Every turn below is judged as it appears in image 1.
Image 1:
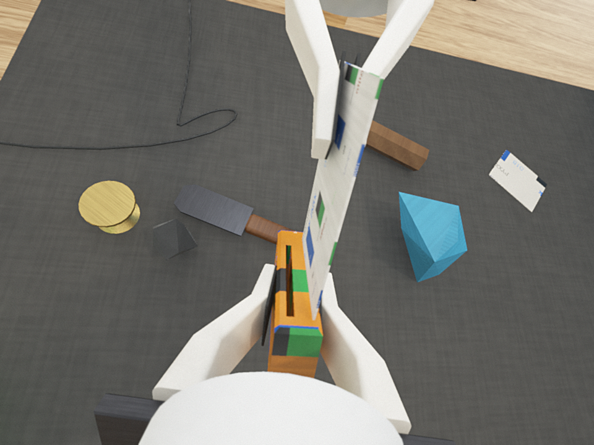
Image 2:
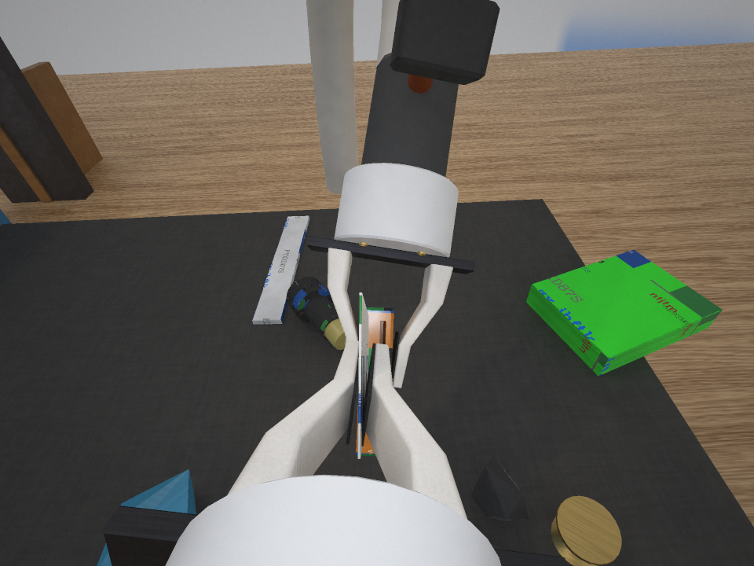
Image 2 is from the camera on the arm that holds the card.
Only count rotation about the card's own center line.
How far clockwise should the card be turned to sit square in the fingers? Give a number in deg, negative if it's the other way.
7.5
